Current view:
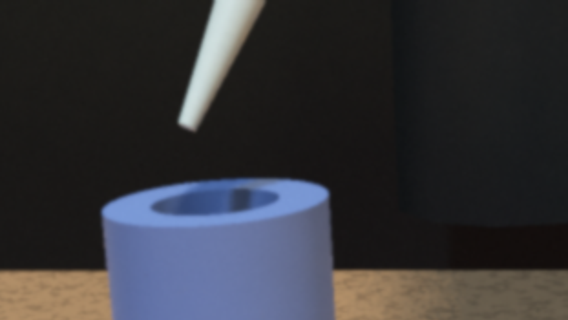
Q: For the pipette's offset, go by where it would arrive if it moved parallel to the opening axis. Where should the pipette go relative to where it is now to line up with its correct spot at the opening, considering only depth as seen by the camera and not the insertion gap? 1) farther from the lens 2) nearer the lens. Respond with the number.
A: 1

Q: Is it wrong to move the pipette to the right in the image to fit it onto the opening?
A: No

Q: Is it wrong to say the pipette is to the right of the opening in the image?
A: Yes

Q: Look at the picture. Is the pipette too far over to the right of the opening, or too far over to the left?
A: left

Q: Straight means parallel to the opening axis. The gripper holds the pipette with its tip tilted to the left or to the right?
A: The tip is tilted to the left.

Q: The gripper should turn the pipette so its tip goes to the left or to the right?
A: So the tip goes to the right.

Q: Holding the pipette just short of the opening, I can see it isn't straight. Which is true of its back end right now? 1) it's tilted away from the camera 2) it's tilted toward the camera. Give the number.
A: 1

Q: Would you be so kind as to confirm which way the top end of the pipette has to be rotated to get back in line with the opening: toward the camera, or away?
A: Toward
